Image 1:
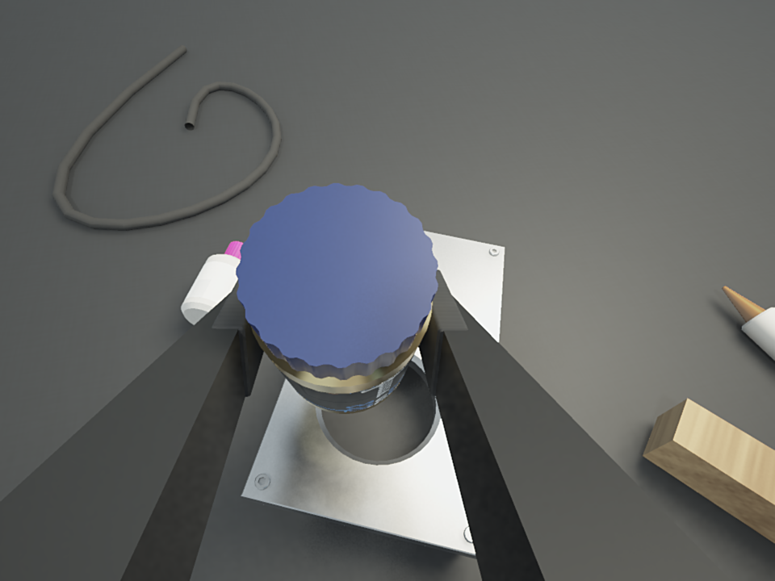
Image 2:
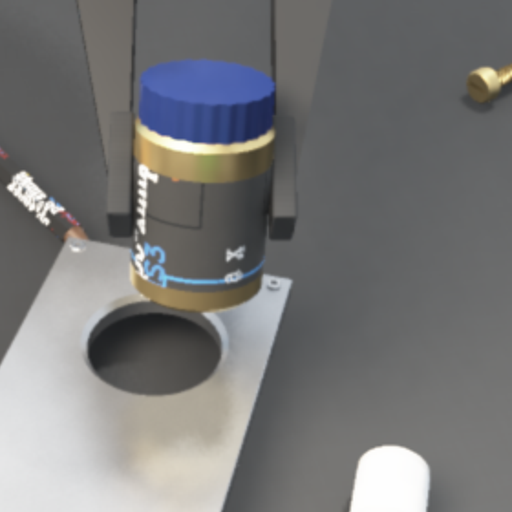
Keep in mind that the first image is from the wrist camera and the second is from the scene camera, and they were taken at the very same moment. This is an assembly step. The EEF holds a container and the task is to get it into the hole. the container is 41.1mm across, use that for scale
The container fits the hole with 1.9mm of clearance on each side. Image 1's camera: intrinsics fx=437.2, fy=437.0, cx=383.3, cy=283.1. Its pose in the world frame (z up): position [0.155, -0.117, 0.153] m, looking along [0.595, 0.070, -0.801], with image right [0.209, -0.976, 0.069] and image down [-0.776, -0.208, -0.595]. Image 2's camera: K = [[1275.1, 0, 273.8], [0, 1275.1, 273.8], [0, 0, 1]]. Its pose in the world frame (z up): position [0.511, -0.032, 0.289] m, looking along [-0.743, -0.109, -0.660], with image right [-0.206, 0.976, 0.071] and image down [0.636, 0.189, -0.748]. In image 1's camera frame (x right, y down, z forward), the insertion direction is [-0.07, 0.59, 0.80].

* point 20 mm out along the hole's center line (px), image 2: [155, 297]
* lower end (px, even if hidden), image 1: [346, 350]
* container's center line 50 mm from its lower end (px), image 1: [341, 297]
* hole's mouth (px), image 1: [379, 398]
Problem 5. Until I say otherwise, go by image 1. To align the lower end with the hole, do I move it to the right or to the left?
right
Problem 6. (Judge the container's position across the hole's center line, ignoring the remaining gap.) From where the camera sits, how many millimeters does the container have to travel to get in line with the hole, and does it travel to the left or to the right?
13.0 mm, to the right
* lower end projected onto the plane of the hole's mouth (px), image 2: [193, 352]
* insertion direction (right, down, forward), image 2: [-0.07, 0.75, 0.66]
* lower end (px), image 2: [196, 283]
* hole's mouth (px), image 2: [155, 341]
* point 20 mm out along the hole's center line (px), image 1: [382, 376]
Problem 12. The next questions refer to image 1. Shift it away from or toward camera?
Toward
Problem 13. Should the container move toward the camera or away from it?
toward
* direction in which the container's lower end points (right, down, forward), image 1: [-0.06, 0.38, 0.92]
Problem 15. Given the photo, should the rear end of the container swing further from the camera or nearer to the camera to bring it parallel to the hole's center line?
further
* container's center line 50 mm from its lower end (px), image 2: [205, 134]
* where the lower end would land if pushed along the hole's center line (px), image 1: [346, 387]
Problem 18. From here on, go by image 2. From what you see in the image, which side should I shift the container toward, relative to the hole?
The left
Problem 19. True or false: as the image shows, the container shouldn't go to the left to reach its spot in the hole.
False
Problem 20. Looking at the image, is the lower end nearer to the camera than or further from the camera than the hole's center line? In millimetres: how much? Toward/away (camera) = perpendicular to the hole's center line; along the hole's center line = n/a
nearer, 4.6 mm
